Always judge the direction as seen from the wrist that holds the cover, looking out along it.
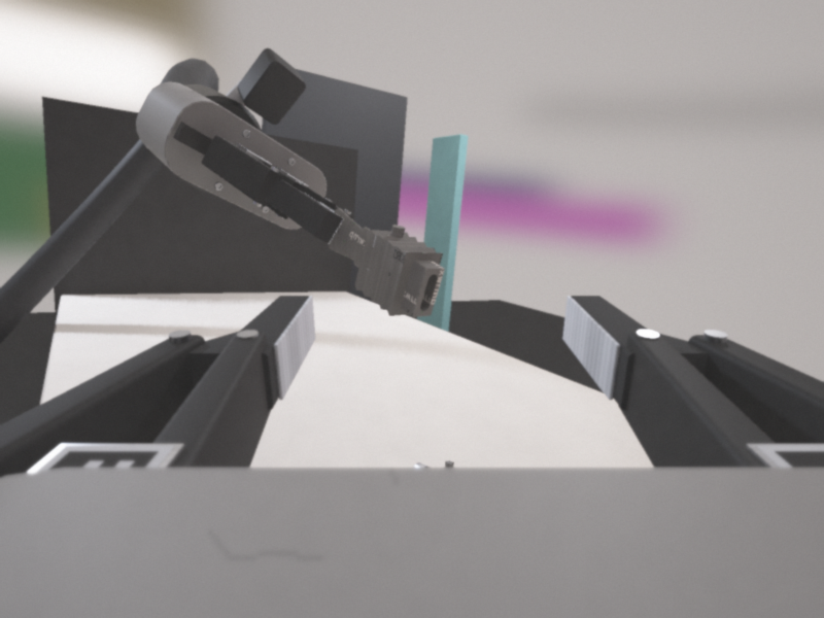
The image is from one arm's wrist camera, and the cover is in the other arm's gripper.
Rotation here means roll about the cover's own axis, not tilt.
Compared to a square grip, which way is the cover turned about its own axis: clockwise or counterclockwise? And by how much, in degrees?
21° clockwise
